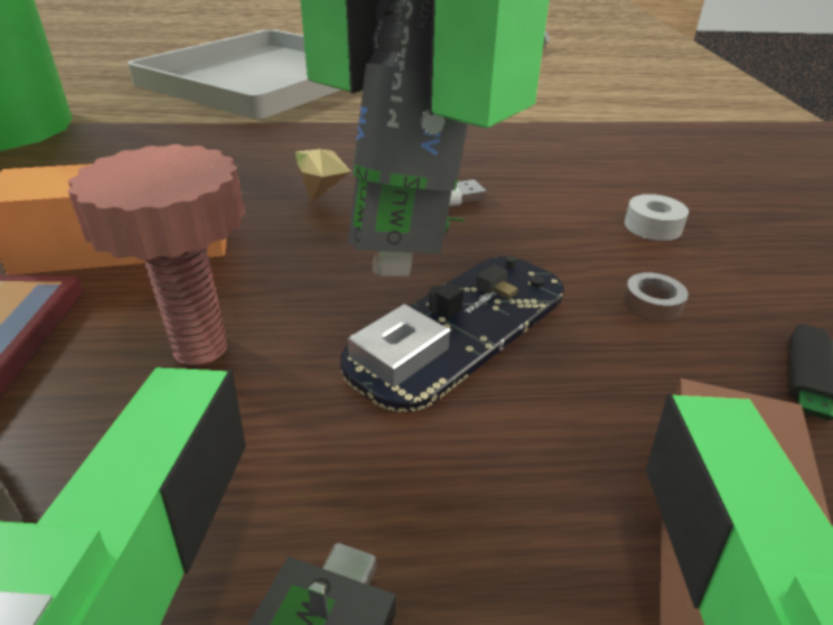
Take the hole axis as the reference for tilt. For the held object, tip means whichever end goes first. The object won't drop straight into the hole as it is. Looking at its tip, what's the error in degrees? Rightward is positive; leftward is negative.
-9°

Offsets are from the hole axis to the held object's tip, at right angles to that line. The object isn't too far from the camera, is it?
No, it isn't.

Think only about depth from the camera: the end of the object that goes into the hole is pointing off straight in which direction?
Toward the camera

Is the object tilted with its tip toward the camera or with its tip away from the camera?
It's tilted 17° with its tip toward the camera.

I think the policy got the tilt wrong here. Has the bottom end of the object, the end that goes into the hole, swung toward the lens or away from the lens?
toward

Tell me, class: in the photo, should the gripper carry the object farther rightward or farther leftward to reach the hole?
It should carry it farther rightward.
